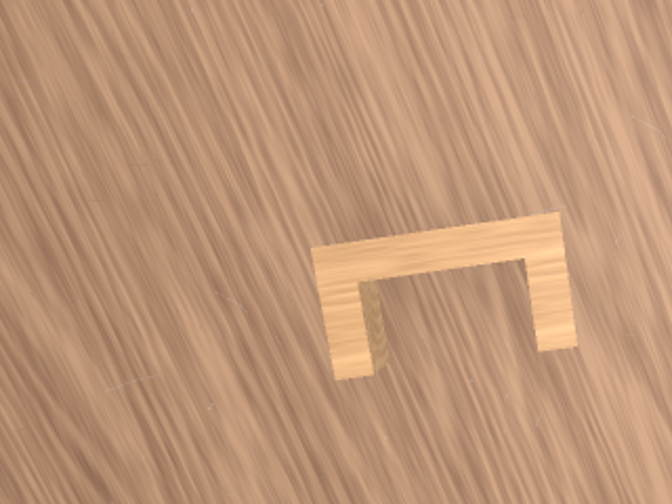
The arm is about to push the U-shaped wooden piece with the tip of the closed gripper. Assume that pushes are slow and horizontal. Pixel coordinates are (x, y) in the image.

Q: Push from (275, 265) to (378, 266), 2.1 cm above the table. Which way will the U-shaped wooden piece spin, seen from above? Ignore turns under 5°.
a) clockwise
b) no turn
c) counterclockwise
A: b
